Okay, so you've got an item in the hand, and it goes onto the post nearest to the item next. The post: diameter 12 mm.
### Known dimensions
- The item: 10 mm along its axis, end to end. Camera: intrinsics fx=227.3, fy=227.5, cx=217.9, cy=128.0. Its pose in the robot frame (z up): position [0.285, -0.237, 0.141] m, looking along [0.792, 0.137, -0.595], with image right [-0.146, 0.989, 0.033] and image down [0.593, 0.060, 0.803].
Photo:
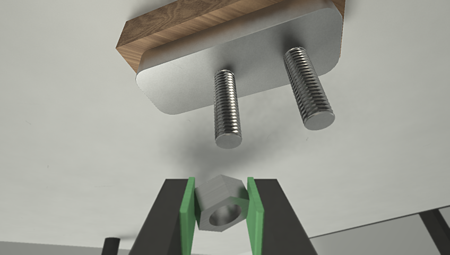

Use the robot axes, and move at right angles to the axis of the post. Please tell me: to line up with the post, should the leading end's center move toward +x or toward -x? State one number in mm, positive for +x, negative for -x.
-6.5
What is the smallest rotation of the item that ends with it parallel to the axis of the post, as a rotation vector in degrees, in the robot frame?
[15, 17, 0]
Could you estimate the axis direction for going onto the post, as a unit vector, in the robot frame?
[0.00, 0.00, -1.00]
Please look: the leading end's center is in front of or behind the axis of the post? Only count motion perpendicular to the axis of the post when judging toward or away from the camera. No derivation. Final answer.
Behind
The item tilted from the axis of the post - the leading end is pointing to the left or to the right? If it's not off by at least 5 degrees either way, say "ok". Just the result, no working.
Left
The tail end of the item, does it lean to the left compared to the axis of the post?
No
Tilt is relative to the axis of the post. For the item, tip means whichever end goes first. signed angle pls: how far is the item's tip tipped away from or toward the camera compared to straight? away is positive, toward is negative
+14.6°
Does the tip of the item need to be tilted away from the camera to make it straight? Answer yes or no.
no
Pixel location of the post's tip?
(228, 142)
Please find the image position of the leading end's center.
(216, 193)
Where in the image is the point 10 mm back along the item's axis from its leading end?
(225, 215)
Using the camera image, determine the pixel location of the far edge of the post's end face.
(228, 149)
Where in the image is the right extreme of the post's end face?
(242, 141)
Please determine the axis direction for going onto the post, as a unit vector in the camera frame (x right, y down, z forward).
[-0.03, -0.80, 0.60]
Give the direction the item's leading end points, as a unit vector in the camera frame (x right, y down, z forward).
[-0.32, -0.58, 0.75]
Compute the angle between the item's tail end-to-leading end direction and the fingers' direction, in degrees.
29.9
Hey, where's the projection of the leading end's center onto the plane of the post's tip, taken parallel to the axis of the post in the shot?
(215, 149)
